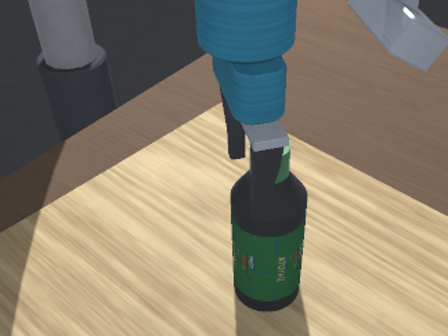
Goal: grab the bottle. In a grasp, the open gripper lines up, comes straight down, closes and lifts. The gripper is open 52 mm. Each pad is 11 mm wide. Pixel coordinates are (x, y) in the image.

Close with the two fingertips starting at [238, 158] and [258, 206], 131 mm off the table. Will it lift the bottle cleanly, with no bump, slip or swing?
No
